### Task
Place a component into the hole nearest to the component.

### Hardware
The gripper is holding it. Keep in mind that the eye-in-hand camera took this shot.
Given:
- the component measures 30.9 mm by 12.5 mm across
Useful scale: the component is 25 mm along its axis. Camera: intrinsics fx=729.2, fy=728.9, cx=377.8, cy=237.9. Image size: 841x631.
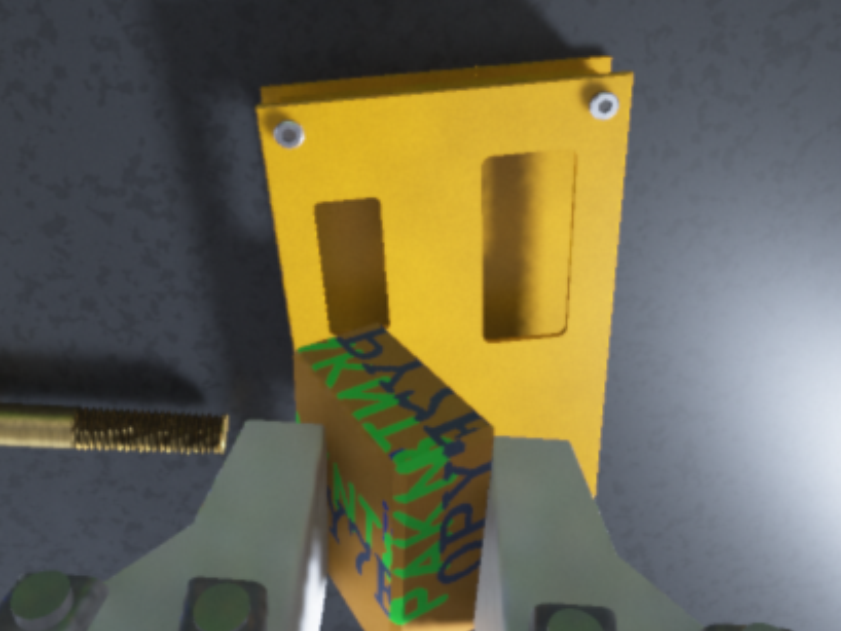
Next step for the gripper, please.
Swing the component's tail end 27 deg to the left, pivoting on its leading end. Turn it 5 deg anticlockwise, as seen from its tail end. Shift the component 4 mm to the right and 8 mm further from the camera. Then push it straight in.
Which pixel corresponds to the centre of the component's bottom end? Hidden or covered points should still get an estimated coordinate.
(337, 428)
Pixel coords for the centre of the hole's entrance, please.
(353, 269)
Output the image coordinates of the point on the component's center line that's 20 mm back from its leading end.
(421, 531)
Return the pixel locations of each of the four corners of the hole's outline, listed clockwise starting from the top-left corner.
(311, 202), (380, 196), (390, 329), (328, 335)
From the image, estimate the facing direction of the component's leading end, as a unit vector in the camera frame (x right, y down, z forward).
[-0.51, -0.38, 0.77]
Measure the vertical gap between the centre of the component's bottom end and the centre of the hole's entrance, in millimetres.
56 mm
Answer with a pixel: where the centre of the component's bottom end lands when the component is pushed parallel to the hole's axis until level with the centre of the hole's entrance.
(332, 235)
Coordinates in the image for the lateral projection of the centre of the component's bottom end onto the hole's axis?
(367, 471)
